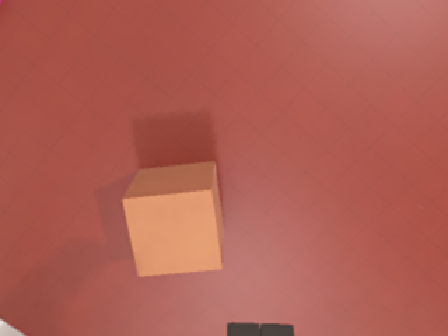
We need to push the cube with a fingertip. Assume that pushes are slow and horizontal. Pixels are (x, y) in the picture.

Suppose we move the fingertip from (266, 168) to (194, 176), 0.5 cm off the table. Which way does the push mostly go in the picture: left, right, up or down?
left

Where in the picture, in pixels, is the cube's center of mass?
(178, 216)

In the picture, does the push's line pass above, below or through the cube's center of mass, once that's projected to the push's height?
Above it

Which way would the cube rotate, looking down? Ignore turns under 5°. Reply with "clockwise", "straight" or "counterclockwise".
counterclockwise
